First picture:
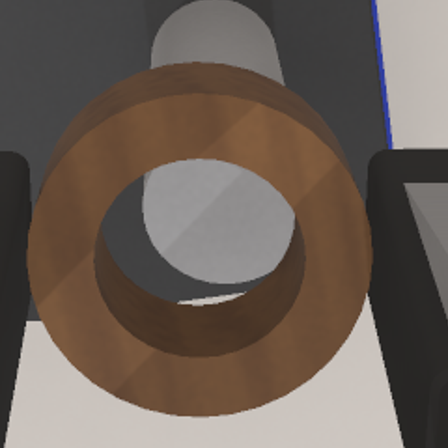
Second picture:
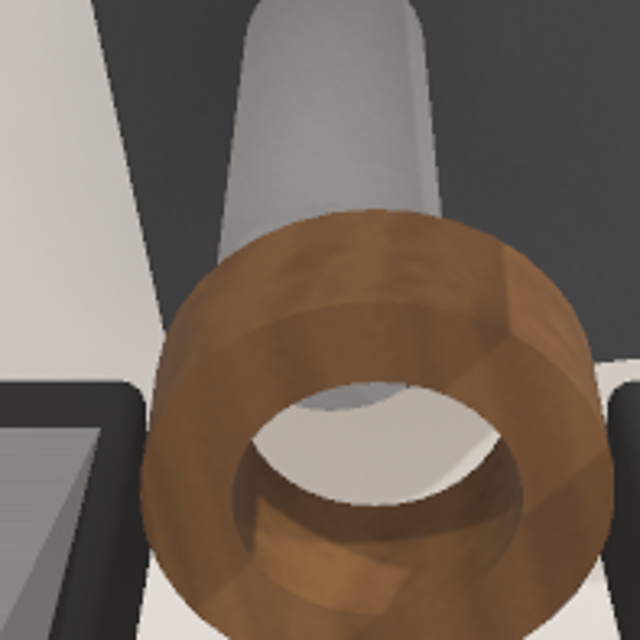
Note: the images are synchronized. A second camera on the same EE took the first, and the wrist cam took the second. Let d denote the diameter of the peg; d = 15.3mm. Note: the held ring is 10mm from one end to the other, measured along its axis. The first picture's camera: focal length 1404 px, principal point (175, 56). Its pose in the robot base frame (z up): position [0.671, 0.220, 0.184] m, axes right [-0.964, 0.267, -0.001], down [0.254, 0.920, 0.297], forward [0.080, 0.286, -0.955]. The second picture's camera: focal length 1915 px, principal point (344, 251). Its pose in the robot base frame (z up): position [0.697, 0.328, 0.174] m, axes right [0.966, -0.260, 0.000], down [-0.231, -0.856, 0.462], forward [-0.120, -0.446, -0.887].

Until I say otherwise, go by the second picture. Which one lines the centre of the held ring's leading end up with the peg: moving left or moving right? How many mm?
Left, 2.7 mm
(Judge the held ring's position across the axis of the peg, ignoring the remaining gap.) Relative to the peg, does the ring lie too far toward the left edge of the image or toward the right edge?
It lies too far toward the right edge.
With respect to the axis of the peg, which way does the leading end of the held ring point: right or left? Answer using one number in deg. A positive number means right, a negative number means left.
0.1
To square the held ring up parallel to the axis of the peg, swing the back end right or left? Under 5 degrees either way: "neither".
neither
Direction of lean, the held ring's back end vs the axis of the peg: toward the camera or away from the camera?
Away
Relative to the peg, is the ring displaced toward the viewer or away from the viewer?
Away from the viewer
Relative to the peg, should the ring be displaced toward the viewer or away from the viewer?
Toward the viewer
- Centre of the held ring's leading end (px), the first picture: (197, 214)
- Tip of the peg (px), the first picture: (226, 207)
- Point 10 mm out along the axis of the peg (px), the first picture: (230, 255)
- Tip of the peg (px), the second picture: (331, 309)
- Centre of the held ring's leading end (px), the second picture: (375, 398)
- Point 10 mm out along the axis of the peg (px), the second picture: (330, 391)
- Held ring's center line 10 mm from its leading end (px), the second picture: (377, 499)
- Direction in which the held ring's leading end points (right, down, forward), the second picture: [0.00, -0.51, 0.86]
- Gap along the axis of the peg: 6.9 mm
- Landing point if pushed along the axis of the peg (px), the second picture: (373, 341)
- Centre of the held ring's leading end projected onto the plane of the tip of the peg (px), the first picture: (196, 183)
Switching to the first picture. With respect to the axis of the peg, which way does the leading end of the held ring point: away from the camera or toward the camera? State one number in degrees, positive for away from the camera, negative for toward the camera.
3.5
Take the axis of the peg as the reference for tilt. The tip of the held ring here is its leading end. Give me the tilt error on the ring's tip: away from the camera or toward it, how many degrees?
Away from the camera, 3.5°
